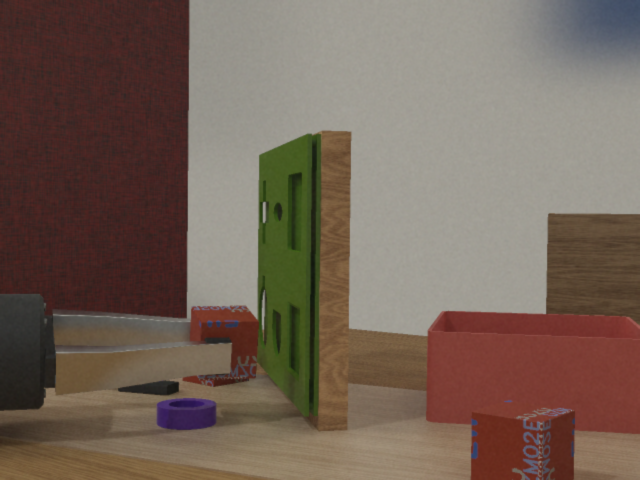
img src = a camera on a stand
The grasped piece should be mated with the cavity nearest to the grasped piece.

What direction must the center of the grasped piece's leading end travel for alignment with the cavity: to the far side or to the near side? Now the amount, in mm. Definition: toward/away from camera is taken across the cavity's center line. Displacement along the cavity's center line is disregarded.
Can't tell exactly from this view: probably between 10 mm to the near side and 6 mm to the far side. A closer look or another angle would help.
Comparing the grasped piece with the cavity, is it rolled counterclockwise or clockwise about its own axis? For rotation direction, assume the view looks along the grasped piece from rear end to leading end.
Clockwise
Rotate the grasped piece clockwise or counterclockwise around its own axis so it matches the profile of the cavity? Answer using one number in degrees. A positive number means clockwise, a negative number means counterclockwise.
-10
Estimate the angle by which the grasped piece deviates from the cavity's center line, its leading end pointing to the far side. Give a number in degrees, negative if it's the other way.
+6
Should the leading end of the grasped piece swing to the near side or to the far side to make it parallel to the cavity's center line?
Near side
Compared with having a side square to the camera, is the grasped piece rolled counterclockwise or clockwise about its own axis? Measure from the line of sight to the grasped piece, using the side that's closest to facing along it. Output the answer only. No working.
Clockwise
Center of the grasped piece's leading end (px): [251, 341]
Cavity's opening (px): [292, 340]
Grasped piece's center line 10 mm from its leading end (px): [235, 341]
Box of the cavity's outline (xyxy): [287, 304, 299, 378]
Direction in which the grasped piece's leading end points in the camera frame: [0.95, 0.01, 0.30]
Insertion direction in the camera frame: [0.98, 0.01, 0.20]
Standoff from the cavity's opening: 28 mm
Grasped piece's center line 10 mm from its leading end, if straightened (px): [235, 341]
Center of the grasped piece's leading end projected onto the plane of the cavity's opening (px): [293, 340]
